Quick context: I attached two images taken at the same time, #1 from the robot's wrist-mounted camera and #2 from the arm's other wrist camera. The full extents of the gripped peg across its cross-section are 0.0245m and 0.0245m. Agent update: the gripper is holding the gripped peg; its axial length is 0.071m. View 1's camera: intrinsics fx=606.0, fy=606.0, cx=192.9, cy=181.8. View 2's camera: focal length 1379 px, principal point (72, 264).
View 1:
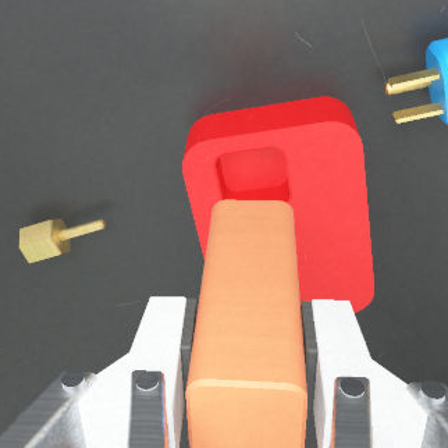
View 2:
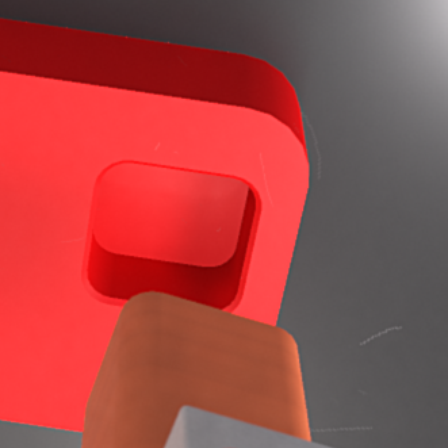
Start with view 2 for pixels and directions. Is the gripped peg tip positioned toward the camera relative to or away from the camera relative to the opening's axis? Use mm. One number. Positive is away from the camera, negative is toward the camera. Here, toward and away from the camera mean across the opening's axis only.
1

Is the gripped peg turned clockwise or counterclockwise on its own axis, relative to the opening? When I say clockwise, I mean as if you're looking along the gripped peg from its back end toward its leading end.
clockwise

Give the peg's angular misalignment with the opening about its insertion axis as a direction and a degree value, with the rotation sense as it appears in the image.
clockwise 9 deg
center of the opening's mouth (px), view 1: (253, 181)
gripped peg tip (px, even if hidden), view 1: (252, 232)
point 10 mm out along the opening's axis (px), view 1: (253, 196)
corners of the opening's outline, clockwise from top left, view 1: (213, 157), (282, 146), (291, 205), (225, 214)
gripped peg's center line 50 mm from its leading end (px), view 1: (248, 351)
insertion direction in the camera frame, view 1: [0.08, -0.50, 0.86]
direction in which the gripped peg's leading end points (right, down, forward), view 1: [0.10, -0.49, 0.87]
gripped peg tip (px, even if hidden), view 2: (189, 379)
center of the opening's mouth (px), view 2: (169, 242)
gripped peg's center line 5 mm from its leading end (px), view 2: (189, 400)
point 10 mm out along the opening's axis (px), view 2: (168, 273)
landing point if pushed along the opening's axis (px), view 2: (191, 245)
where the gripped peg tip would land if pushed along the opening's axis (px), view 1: (251, 173)
